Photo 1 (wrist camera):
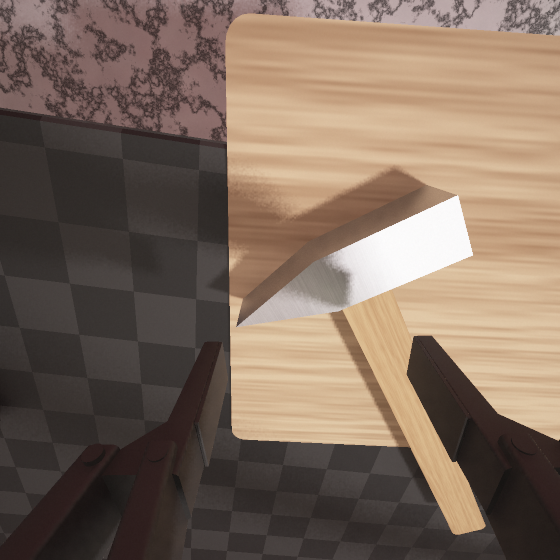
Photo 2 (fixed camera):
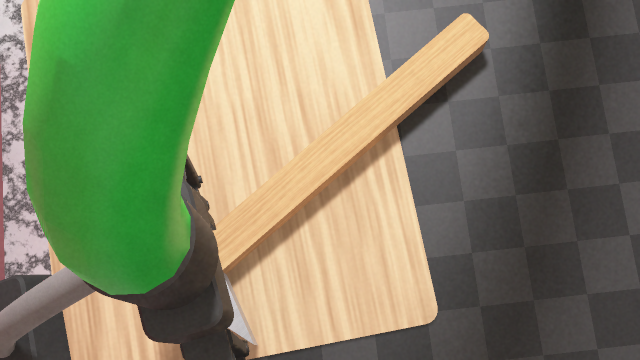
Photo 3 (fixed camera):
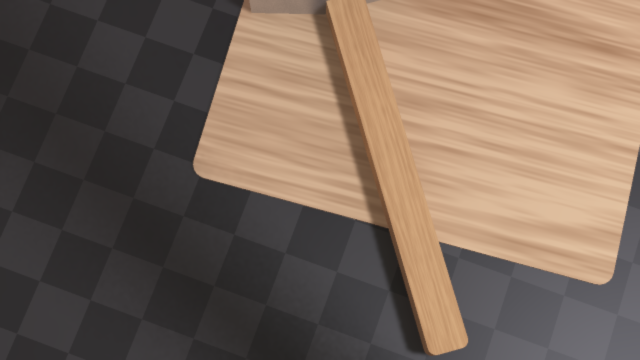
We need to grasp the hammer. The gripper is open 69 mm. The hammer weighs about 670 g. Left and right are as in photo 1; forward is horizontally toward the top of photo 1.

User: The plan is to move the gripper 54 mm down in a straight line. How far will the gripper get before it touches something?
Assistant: About 37 mm
